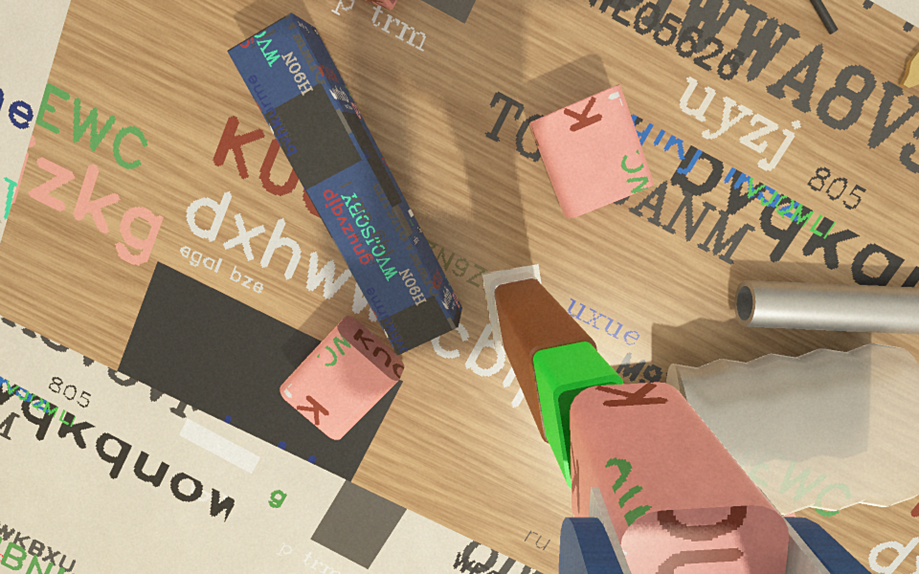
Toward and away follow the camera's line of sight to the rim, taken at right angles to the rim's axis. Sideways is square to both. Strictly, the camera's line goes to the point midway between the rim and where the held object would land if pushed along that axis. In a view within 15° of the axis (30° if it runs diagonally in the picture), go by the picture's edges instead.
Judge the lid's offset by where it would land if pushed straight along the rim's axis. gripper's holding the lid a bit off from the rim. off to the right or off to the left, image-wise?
to the right
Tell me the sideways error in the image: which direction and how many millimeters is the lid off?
Right, 2.4 mm
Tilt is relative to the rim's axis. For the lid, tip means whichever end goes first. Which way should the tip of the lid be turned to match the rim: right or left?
Left
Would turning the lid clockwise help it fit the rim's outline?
No.
